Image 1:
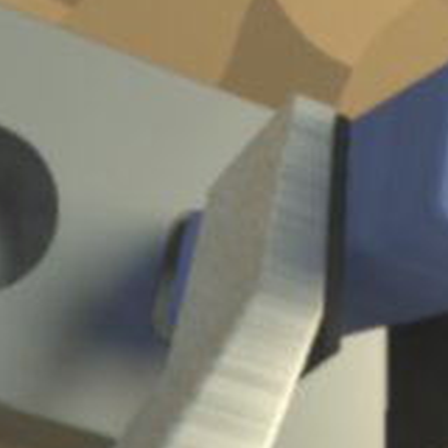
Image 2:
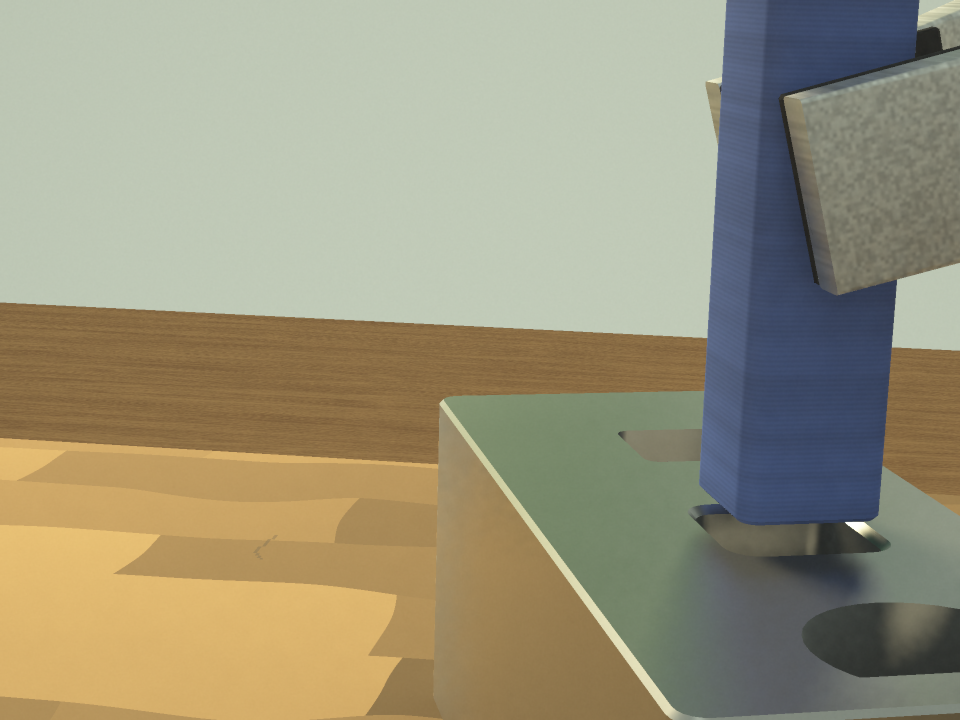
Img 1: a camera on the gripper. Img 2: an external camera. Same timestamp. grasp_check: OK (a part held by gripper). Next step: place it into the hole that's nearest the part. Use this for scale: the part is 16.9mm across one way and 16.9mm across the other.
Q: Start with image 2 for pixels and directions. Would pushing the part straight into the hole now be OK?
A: Yes. It's lined up and straight, so guide it straight in.
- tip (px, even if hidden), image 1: (231, 284)
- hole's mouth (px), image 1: (223, 289)
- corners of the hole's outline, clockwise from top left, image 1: (180, 210), (291, 249), (266, 370), (150, 333)
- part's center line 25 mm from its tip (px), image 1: (313, 250)
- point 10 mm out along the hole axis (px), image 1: (252, 277)
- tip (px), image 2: (786, 502)
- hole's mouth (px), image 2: (786, 527)
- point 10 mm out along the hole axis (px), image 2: (792, 443)
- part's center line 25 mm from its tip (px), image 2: (800, 288)
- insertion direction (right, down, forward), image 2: [-0.03, 0.98, 0.21]
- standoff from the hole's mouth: 3.0 mm
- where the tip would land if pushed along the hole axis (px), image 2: (784, 527)
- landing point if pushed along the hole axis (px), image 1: (223, 287)

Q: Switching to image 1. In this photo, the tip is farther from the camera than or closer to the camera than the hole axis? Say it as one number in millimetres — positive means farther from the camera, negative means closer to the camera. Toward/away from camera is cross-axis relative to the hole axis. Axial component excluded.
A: 0.1
